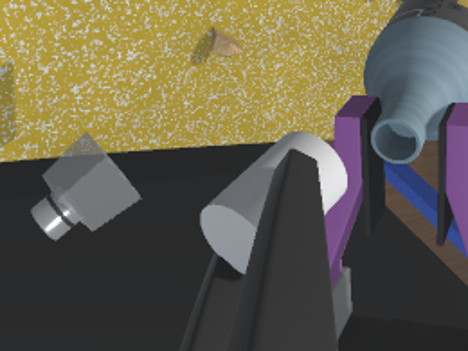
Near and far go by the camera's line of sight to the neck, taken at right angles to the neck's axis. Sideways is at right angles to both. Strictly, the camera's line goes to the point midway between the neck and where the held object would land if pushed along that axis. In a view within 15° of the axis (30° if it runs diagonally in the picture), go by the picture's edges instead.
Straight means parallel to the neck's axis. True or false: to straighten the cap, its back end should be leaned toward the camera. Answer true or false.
true

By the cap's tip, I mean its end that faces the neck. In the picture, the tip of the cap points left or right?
right

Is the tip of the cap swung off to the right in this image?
Yes.

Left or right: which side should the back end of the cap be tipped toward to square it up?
Right

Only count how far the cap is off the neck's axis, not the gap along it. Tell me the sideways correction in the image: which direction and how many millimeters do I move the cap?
Right, 12.7 mm

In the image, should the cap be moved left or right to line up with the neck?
Right

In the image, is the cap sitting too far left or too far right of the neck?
Left
